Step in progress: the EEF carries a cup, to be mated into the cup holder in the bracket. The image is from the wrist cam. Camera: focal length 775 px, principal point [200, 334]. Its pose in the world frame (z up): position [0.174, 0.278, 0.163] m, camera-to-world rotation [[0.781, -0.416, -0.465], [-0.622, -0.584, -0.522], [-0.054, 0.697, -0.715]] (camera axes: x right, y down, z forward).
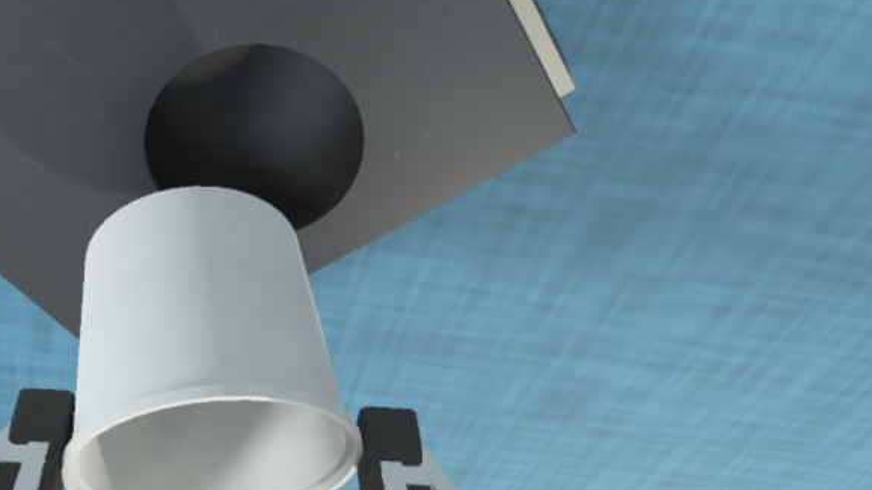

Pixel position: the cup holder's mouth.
[253, 151]
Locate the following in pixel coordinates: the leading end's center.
[192, 263]
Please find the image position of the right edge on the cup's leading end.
[297, 258]
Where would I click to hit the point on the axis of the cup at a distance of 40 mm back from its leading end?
[210, 443]
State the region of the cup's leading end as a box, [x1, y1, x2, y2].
[86, 186, 297, 325]
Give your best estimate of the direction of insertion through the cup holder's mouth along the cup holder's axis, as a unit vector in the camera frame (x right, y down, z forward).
[0.05, -0.70, 0.72]
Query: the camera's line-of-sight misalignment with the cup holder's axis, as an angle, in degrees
31°
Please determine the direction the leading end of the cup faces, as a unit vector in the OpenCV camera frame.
[-0.08, -0.82, 0.57]
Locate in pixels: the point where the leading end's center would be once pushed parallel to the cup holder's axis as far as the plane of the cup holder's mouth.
[198, 208]
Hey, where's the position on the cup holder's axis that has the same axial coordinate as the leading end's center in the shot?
[252, 205]
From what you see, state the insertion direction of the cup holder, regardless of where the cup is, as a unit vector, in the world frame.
[0.00, 0.00, -1.00]
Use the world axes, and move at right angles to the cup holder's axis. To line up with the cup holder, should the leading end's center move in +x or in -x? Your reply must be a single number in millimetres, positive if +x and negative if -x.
17.8
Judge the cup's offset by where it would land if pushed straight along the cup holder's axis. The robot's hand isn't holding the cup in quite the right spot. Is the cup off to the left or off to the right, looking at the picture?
It's off to the left.
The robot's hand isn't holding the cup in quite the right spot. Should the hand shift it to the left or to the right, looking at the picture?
It should shift it to the right.
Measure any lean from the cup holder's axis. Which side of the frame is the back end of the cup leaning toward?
Right
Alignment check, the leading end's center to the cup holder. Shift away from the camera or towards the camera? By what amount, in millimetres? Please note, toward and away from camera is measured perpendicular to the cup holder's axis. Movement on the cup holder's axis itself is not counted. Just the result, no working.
Towards, 14.7 mm
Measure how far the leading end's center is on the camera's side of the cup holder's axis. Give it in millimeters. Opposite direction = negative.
-14.7
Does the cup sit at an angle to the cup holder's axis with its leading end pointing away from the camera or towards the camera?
Towards
